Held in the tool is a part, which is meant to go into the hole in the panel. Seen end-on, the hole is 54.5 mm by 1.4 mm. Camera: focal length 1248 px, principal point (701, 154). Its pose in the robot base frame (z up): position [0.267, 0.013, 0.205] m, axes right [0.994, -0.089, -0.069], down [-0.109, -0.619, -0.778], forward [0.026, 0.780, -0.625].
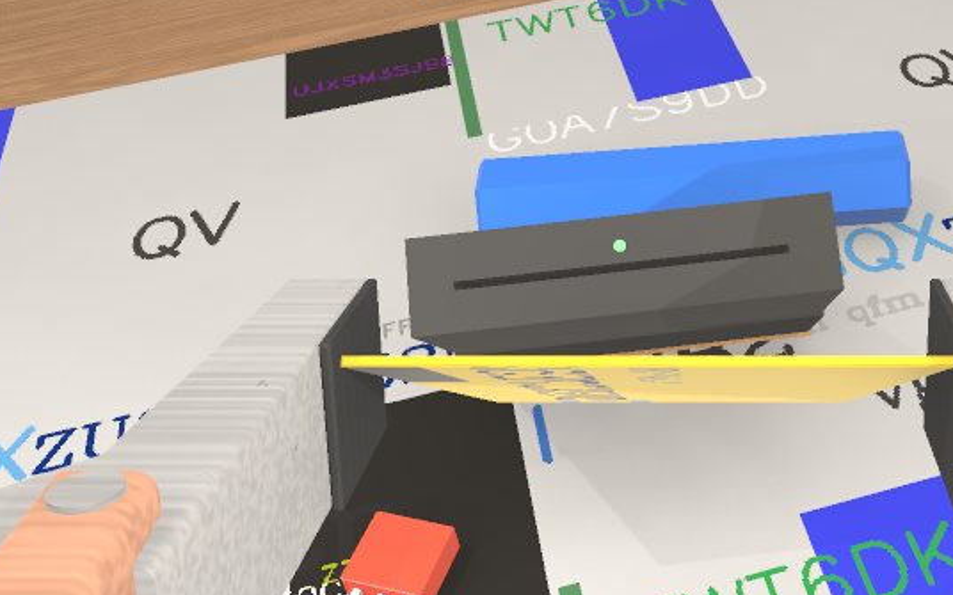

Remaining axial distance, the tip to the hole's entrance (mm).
Unclear from nearly end-on: probably 0 to 21 mm. A look from the side would help.
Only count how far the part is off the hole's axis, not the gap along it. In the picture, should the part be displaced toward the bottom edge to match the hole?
No
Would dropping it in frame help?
No
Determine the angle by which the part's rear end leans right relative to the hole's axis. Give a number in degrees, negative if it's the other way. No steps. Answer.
0
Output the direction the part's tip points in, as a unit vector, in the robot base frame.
[0.00, 0.62, -0.79]
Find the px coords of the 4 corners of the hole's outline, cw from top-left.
(459, 281), (782, 244), (784, 253), (459, 289)
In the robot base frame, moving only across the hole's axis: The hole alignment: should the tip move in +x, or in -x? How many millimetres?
-x, 5.8 mm
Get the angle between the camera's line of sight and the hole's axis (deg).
9°
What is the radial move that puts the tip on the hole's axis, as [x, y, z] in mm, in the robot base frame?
[-5.8, 17.1, 13.6]
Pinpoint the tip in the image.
(671, 399)
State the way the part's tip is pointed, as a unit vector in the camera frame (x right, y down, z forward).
[0.00, 0.23, 0.97]
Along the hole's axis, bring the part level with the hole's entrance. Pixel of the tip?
(671, 399)
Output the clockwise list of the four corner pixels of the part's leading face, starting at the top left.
(505, 396), (836, 396), (836, 401), (505, 401)
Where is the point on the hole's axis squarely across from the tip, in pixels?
(620, 263)
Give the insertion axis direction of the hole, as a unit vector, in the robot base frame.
[0.00, 0.62, -0.78]
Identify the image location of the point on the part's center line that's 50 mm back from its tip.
(661, 382)
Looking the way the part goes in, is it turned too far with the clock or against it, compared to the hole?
With it
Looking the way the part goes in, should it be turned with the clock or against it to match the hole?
Against it
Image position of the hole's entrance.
(622, 267)
